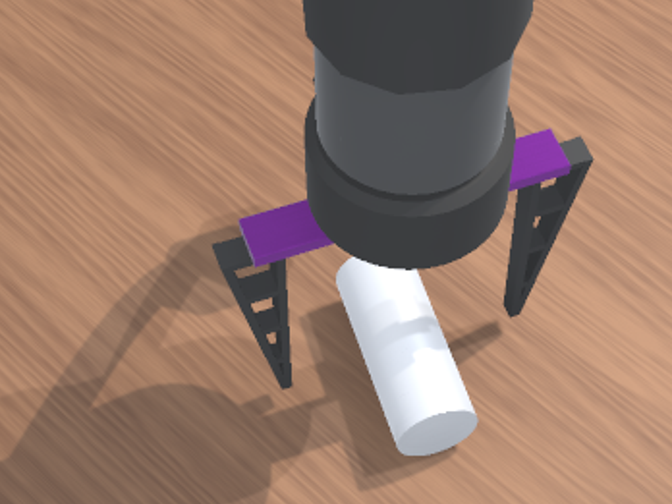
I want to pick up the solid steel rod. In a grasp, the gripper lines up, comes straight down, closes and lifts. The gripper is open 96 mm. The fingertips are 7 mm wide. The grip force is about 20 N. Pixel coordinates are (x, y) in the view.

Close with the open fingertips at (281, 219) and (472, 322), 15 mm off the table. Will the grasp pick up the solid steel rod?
No
